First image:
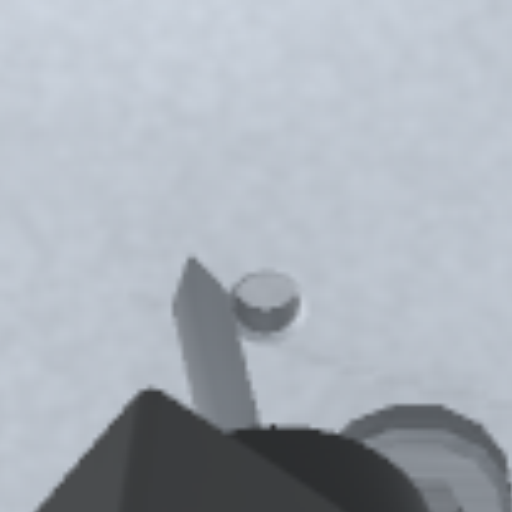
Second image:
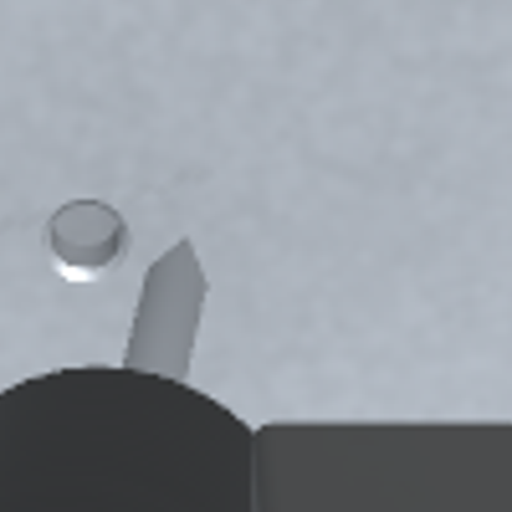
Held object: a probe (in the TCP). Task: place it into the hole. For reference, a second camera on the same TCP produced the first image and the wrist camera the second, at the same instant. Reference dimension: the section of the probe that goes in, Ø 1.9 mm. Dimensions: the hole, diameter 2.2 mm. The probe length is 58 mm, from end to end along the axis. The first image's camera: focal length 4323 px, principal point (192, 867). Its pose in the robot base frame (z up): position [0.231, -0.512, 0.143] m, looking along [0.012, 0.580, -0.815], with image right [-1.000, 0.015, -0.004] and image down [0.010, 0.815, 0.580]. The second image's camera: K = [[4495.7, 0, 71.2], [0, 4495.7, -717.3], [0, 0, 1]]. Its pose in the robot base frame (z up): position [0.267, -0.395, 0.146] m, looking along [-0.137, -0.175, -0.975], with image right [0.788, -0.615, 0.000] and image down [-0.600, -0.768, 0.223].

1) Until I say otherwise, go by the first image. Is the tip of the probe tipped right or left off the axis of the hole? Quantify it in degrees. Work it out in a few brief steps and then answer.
Tip at (191, 260)
10 mm back along its center line: (228, 421)
If it were straight, that would be at (189, 406)
The difference has a component of 38.4 px right
At about 31.69 px/mm, that's 38.4 / 31.69 = 1.2 mm
Its back end leans asin(1.2 / 10) = 7° that way, so its tip points left
So: Left, 7 deg
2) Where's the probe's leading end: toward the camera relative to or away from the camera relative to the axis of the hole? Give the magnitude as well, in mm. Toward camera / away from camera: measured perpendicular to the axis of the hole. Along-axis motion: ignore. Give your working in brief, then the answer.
The first image: tip at (191, 260), hole at (266, 307)
The second image: tip at (185, 242), hole at (85, 240)
Let g be the gap along the axis, d the offset away from the first image's camera, and s the offset to the right in the first image
s ≈ -2.5 mm
In the first image it looks -1.7 mm out along the axis: 0.47 g + 0.88 d + 0.02 s = -1.7
In the second image it looks 0.1 mm out along the axis: 0.42 g - 0.72 d + 0.55 s = 0.1
Solving: g = 0.2 mm, d = -2.0 mm
So: Toward, 2.0 mm
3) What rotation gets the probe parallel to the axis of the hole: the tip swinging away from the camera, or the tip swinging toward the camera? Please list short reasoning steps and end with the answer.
Tip at (191, 260)
10 mm back along its center line: (228, 421)
If it were straight, that would be at (189, 406)
The difference has a component of 17.1 px away from the camera
At about 27.51 px/mm, that's 17.1 / 27.51 = 0.6 mm
Its back end leans asin(0.6 / 10) = 3° that way, so its tip points toward the camera
So: Away
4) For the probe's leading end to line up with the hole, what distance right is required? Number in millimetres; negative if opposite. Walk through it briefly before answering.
Tip at (191, 260), hole at (266, 307)
Gap along the axis ≈ 0.2 mm
Pushed straight in, it lands at (191, 257)
Its miss has a component of 75.1 px left
Scale that way ≈ 29.81 px/mm
Offset = 75.1 / 29.81 = 2.5 mm
So: 2.5
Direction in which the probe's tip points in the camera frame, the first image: [-0.12, -0.62, 0.77]
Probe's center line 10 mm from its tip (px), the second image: (148, 394)
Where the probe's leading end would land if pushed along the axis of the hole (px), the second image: (185, 240)
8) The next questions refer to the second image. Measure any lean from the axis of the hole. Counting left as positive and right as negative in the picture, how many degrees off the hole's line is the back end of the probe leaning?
8°
